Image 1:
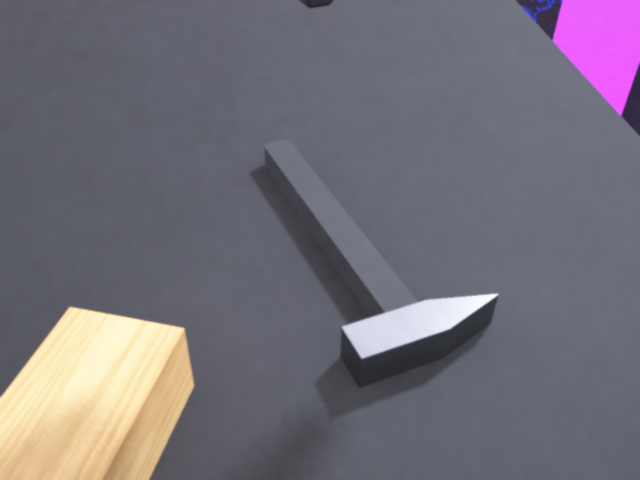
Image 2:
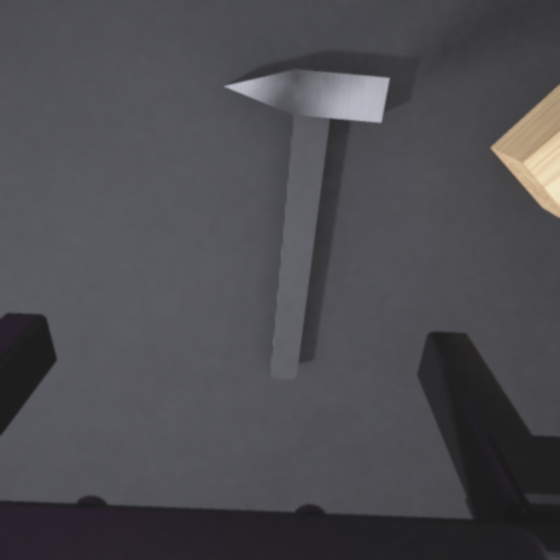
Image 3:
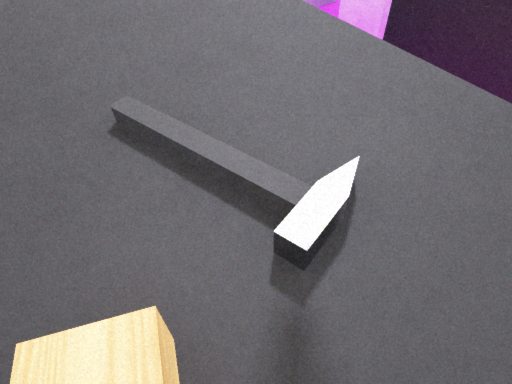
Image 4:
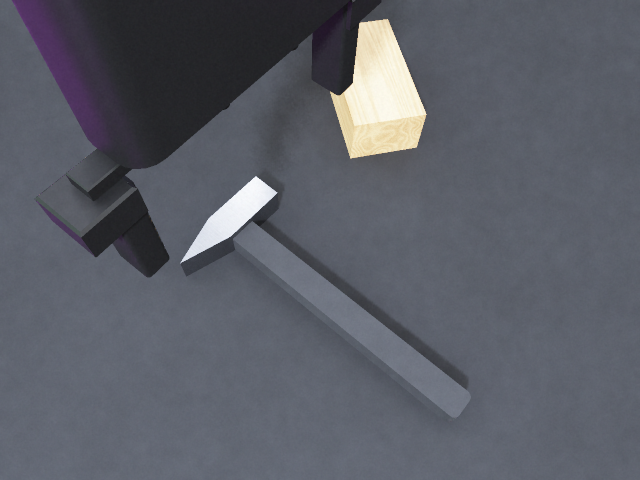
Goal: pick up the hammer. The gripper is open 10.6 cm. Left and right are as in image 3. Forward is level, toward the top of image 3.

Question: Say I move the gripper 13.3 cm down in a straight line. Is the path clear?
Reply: Yes
